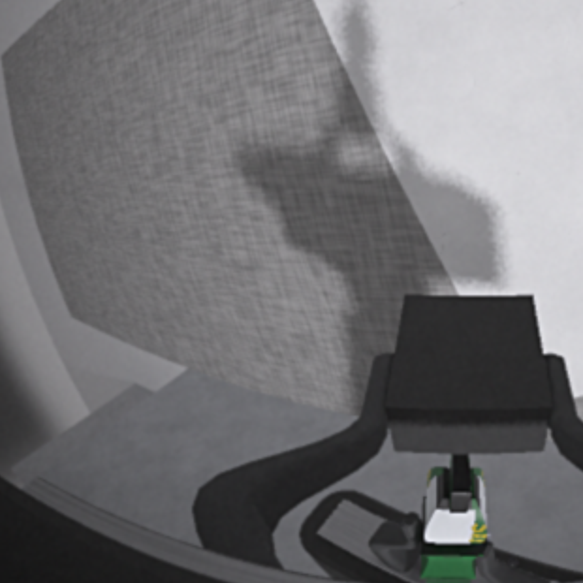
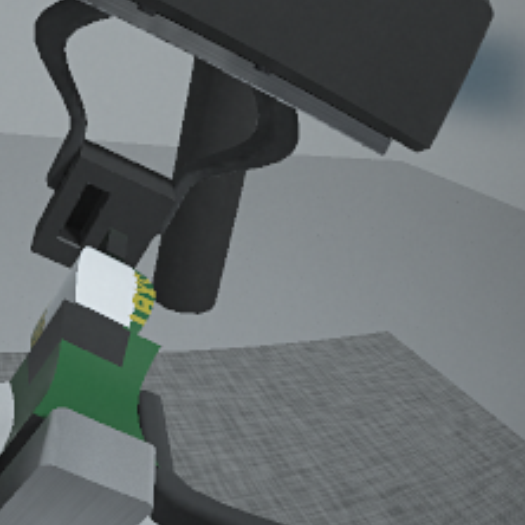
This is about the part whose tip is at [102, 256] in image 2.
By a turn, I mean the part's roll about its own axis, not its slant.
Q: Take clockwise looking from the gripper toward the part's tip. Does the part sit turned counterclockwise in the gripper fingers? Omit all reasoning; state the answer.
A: No
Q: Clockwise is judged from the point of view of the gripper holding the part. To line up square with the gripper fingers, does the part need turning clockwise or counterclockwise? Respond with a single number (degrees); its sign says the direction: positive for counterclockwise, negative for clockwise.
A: +27
